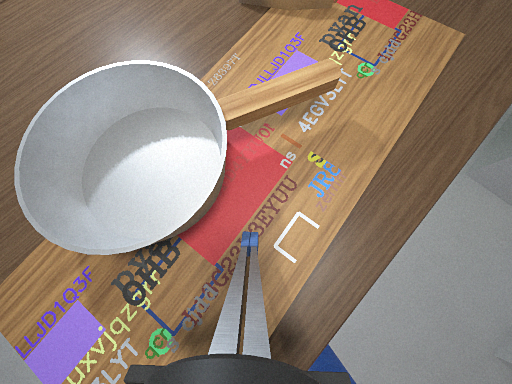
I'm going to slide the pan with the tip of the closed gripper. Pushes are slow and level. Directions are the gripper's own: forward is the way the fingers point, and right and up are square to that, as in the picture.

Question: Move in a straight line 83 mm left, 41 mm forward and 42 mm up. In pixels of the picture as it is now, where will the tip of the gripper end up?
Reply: (162, 169)

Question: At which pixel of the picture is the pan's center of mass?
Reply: (151, 159)

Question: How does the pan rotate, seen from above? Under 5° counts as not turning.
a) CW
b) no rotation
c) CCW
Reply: b
